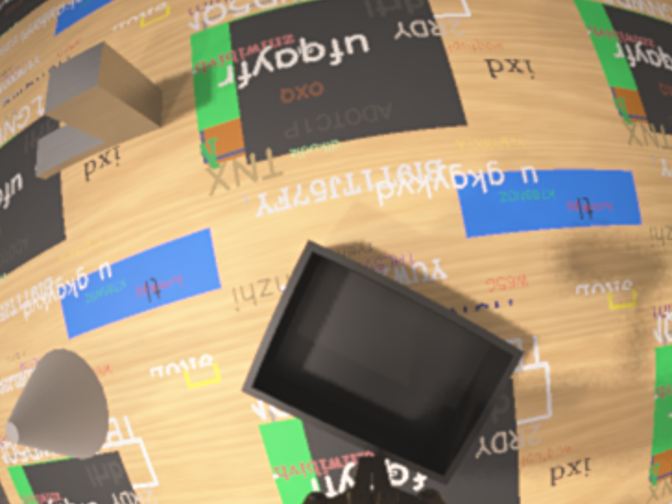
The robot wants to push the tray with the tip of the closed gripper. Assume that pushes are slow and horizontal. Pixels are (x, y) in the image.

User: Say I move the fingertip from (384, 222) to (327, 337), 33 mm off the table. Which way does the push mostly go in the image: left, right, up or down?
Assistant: down

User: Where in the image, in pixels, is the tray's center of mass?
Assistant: (381, 360)

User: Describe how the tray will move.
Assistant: It slides, and turns counterclockwise by about 35° (seen from above).
